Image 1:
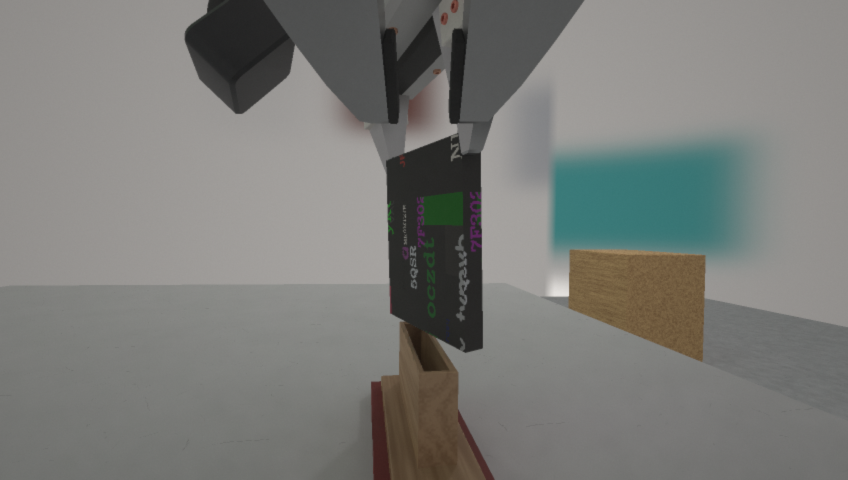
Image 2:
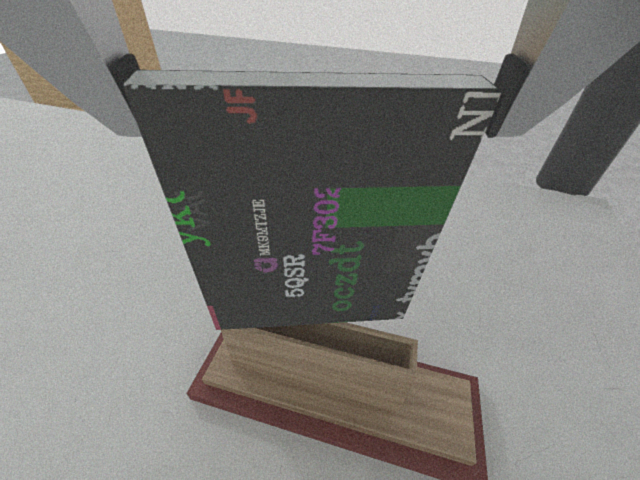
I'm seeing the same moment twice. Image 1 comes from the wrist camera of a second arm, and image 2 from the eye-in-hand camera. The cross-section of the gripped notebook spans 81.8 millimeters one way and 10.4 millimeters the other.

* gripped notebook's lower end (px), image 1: (429, 328)
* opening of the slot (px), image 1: (422, 341)
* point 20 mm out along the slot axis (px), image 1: (423, 304)
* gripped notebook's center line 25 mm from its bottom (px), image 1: (428, 284)
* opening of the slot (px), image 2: (317, 331)
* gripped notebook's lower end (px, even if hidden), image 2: (311, 314)
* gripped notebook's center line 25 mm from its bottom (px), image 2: (312, 280)
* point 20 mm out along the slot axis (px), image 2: (317, 304)
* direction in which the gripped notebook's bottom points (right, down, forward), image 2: [-0.04, 0.70, 0.71]
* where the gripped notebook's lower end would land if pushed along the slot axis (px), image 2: (311, 321)
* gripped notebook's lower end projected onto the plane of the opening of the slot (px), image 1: (428, 338)
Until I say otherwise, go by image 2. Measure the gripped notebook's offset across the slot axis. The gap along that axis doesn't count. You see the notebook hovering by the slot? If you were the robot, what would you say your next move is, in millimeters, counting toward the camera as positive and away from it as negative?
+5.0 mm
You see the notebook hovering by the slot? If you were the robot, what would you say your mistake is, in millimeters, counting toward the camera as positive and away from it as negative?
-5.0 mm
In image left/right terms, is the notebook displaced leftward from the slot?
Yes
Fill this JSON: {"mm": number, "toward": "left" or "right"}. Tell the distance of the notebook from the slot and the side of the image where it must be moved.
{"mm": 2.7, "toward": "right"}
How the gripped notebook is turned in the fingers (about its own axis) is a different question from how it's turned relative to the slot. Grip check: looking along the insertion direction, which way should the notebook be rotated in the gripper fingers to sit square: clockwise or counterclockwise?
Clockwise
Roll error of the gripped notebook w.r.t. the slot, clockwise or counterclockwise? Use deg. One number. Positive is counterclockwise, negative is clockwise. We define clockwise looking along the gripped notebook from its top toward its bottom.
21
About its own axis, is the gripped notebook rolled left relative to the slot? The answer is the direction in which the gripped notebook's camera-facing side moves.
no
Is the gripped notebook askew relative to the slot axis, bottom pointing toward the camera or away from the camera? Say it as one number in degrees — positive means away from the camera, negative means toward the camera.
3
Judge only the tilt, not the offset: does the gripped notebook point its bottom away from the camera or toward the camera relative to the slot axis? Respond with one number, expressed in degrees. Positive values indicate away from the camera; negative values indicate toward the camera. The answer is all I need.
3
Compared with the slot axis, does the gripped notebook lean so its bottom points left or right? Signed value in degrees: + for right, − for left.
-1
